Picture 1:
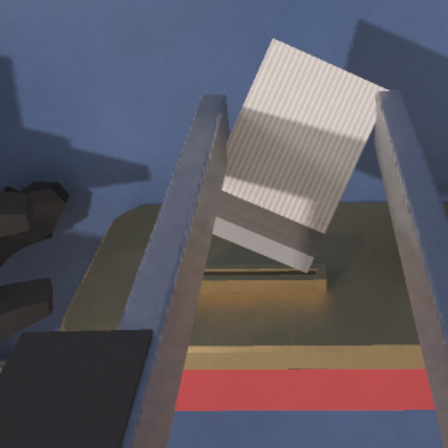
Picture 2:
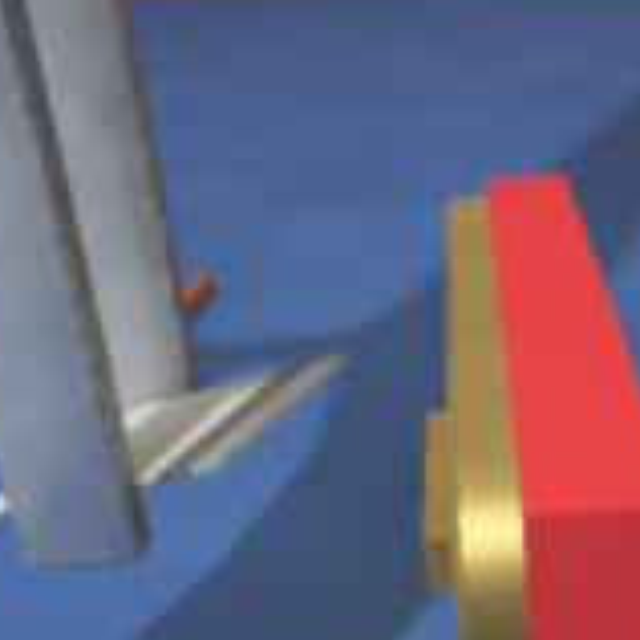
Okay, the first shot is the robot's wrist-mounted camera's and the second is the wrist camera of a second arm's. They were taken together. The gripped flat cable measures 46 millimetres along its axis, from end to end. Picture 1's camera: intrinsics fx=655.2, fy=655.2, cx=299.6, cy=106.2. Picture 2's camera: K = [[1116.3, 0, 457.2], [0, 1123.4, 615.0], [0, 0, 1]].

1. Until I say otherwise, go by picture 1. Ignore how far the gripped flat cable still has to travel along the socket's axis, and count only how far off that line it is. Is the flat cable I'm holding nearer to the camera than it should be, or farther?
It's nearer than it should be.
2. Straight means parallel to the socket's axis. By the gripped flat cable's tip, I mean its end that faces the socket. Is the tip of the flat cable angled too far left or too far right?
Too far left
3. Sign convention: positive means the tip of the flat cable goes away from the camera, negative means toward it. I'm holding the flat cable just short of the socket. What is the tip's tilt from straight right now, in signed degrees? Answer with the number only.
-17.8
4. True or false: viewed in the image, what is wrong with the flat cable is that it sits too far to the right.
False
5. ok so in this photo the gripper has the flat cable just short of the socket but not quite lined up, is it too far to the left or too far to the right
too far to the left
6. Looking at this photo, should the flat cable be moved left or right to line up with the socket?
It should be moved right.
